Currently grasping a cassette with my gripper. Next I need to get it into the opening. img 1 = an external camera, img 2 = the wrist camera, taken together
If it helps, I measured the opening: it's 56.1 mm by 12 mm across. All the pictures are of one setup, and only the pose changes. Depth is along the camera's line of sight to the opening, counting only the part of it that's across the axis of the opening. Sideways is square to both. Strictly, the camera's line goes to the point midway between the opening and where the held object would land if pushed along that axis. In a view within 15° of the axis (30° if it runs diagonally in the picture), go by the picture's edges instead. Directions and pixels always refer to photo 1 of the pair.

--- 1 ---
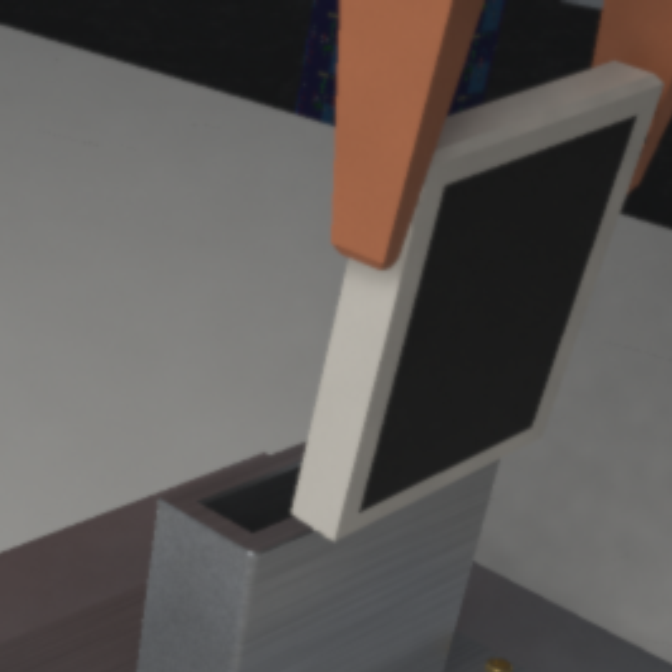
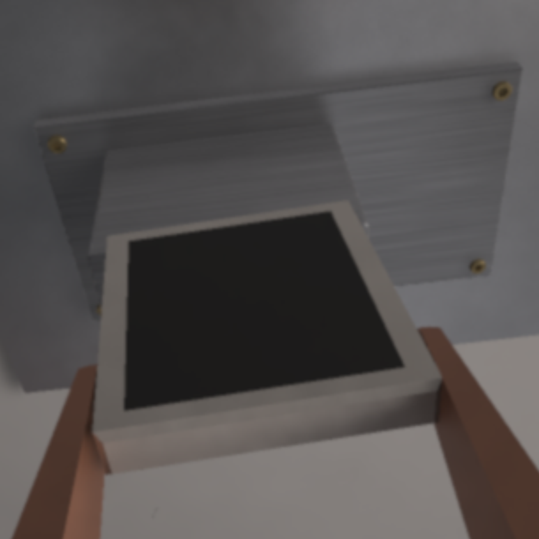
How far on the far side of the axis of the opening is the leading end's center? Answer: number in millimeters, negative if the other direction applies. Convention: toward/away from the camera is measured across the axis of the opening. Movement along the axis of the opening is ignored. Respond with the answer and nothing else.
-11

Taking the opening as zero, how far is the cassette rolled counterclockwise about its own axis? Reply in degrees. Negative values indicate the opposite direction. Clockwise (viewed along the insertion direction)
0

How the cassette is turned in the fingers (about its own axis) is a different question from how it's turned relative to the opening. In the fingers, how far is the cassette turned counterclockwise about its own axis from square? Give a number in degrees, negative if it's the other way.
0

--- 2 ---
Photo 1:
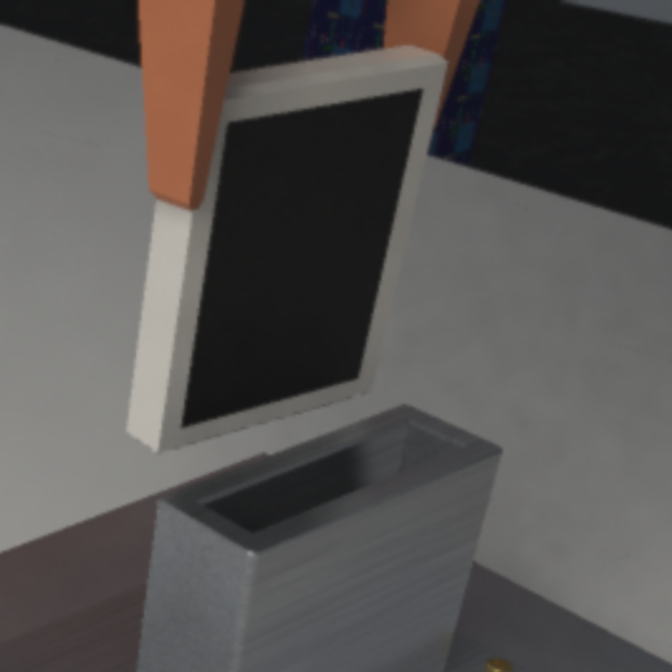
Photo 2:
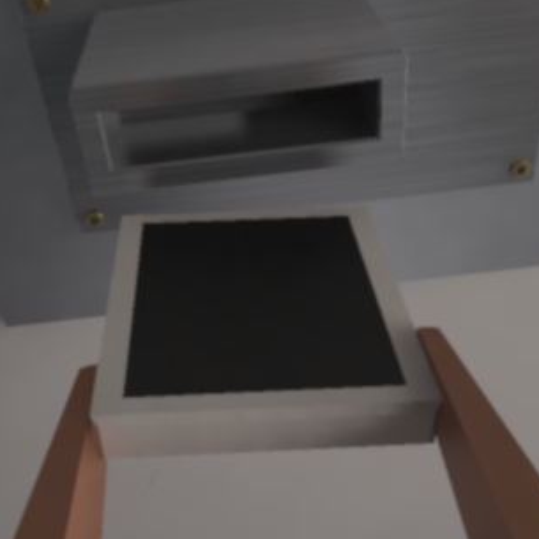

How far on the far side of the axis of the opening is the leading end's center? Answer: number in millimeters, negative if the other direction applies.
15

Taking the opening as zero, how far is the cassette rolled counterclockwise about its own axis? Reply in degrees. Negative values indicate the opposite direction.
-5

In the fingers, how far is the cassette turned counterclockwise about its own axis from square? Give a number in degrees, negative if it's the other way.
-5

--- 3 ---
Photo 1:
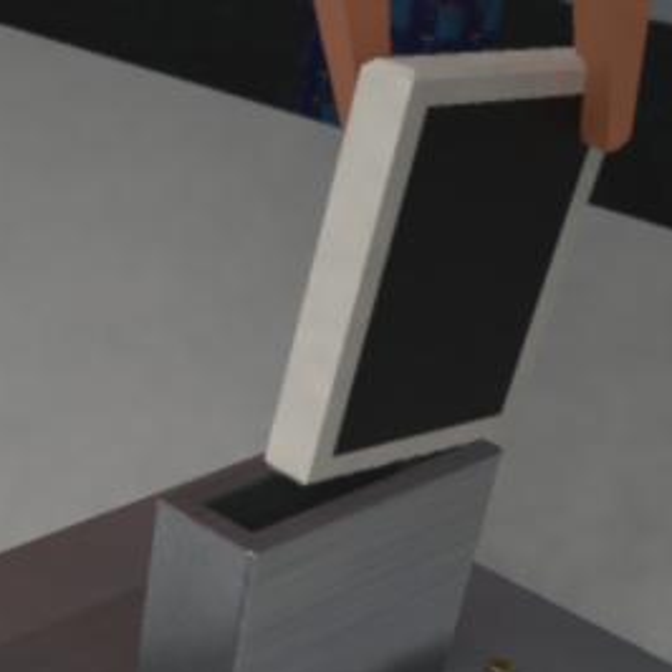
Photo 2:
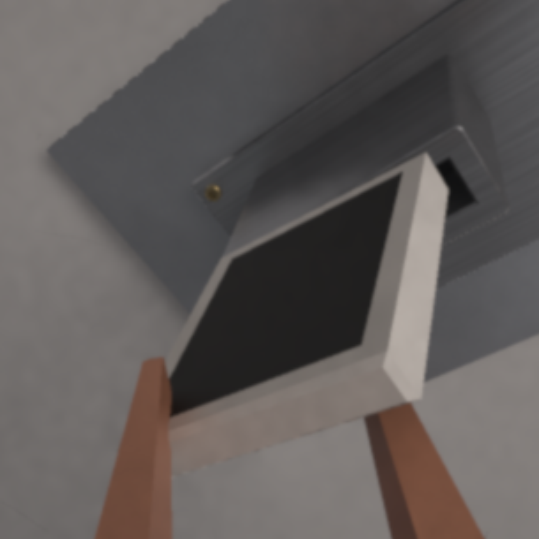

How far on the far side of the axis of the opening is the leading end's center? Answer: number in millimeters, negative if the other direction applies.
-7

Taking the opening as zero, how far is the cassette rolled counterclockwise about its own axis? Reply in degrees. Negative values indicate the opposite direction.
-2

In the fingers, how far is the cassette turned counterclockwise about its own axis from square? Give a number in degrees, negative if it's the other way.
31
